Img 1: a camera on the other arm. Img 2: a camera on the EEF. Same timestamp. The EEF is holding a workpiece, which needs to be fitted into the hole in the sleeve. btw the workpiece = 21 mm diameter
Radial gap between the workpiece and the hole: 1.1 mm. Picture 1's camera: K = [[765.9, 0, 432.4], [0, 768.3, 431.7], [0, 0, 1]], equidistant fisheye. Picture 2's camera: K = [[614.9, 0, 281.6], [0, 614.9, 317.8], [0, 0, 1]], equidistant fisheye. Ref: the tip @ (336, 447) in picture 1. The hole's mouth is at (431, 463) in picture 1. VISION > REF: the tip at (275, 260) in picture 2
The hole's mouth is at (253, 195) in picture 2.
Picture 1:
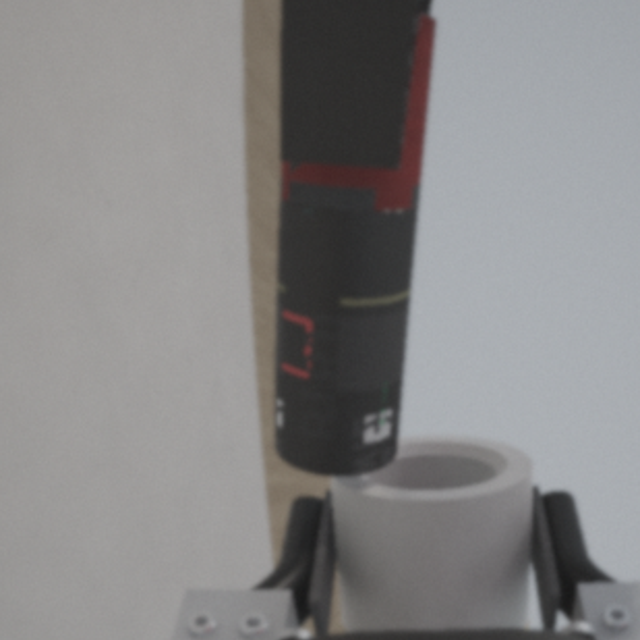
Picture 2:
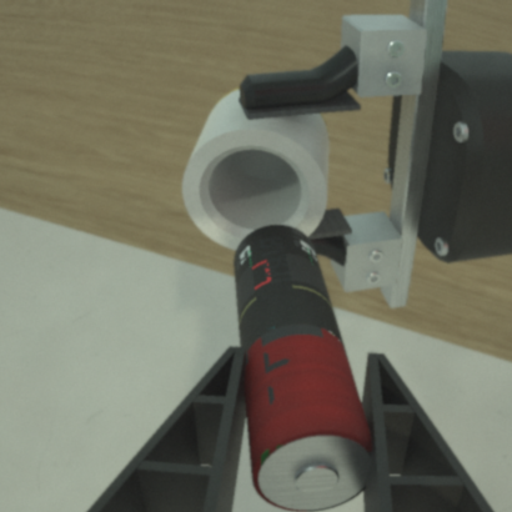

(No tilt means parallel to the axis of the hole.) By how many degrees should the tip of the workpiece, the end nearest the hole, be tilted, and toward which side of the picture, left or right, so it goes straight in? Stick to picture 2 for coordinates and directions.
9° to the right

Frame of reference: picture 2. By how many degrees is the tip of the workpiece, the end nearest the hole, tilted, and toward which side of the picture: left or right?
9° to the left

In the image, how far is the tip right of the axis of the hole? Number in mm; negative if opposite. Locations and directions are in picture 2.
+8.1

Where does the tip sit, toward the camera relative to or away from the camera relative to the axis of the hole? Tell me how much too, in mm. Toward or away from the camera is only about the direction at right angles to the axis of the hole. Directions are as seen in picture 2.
Away, 14.9 mm

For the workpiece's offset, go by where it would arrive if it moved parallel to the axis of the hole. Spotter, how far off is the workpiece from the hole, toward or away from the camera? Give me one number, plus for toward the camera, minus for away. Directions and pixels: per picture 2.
-14.9 mm

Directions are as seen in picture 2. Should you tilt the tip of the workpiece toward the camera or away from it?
toward

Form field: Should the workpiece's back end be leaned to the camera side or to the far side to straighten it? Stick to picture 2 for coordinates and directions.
The back end should be leaned 9° to the far side.
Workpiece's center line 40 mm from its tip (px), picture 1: (348, 211)
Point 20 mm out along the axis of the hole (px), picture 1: (428, 351)
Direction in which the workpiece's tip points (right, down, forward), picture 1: [-0.09, 0.89, 0.44]
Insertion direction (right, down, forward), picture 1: [0.02, 0.96, 0.28]
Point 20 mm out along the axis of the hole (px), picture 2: (243, 241)
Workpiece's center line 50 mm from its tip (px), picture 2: (300, 394)
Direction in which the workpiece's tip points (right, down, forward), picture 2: [-0.10, -0.58, 0.81]
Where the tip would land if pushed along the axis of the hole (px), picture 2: (276, 249)
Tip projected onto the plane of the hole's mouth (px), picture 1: (337, 476)

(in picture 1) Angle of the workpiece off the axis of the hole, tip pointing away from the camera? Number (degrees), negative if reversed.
+11
